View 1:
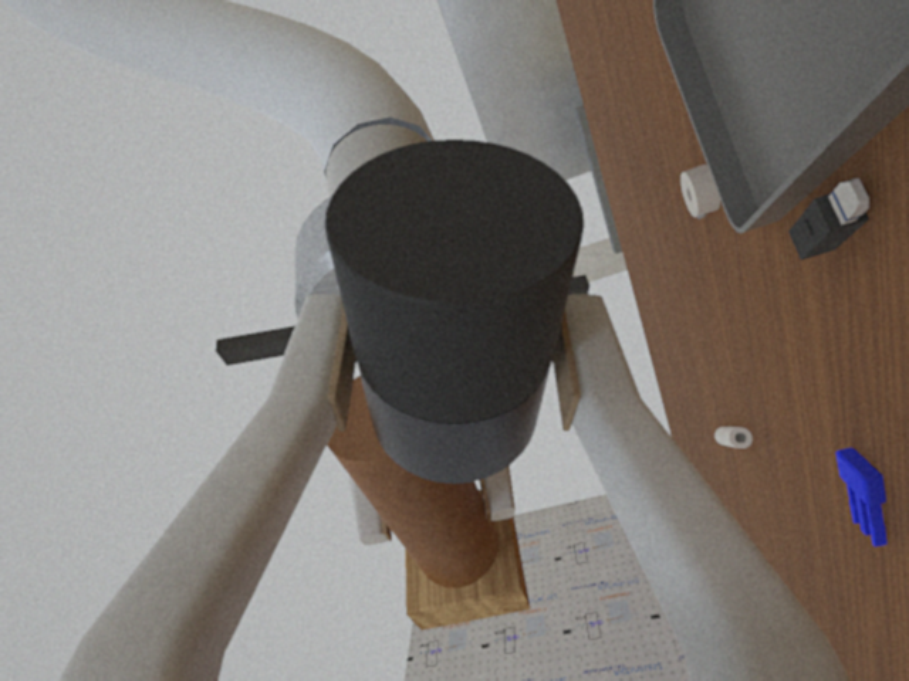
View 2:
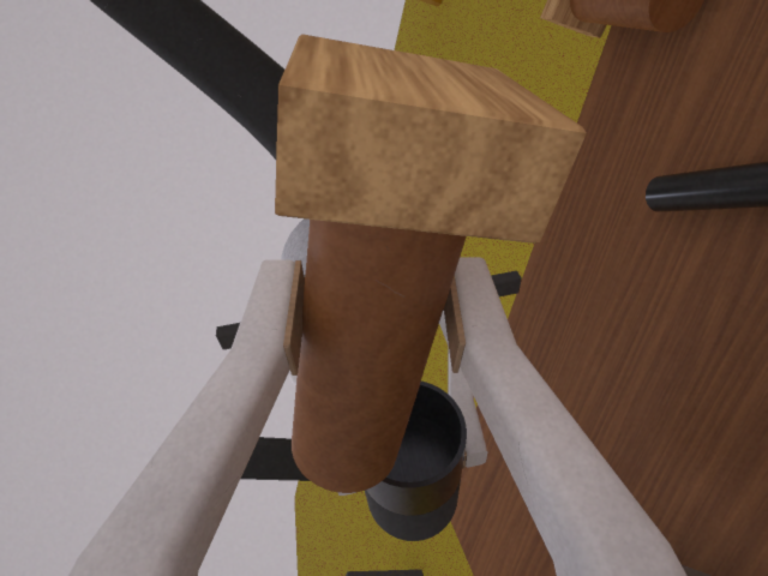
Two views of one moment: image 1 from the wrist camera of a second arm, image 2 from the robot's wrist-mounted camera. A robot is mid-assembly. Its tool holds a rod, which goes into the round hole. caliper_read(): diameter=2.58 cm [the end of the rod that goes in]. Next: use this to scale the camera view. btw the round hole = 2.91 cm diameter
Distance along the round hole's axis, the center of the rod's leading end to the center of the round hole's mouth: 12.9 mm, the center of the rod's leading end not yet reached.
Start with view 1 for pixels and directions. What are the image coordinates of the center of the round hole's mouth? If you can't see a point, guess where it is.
(454, 404)

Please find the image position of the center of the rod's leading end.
(377, 410)

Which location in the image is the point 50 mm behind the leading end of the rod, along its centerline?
(440, 516)

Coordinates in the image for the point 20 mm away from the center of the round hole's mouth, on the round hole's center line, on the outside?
(454, 451)

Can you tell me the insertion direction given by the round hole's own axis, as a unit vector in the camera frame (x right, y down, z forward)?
[0.00, -0.62, -0.78]

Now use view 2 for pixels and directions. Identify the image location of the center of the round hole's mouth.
(408, 428)

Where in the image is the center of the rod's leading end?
(345, 442)

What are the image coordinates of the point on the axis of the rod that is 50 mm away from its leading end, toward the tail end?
(378, 274)

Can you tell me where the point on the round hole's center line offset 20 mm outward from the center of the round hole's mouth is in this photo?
(406, 390)

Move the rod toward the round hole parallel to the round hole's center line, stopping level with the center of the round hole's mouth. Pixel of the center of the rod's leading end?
(351, 464)

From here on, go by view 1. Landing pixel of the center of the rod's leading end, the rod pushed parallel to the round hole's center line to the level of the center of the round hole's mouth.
(369, 376)

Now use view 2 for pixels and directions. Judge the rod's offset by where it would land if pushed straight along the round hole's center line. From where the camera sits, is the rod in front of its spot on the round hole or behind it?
in front

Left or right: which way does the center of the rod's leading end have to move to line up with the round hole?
Right

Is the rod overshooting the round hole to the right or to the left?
left

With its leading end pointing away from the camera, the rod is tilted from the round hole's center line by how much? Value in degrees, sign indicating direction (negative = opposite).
-8

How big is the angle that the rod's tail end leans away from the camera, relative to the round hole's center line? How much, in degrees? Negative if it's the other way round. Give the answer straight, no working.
8

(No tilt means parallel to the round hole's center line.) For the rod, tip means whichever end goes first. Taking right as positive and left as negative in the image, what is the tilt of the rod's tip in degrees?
-15°
